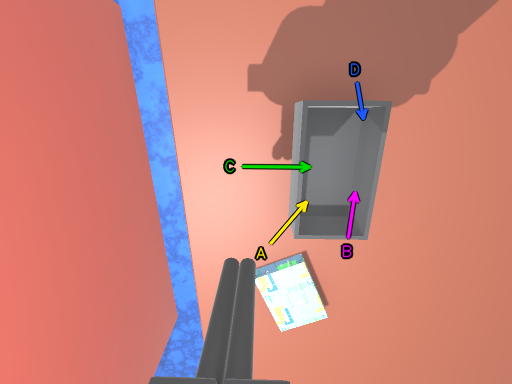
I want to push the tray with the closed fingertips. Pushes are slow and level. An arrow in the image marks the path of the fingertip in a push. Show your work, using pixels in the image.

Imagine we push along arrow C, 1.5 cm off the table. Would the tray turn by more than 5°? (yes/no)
Center of mass: (329, 169)
Path: (243, 166) to (309, 167)
Looking along the push, its line passes 0.1 cm left of the center of mass.
That leaves almost no lever to turn it.
Answer: no
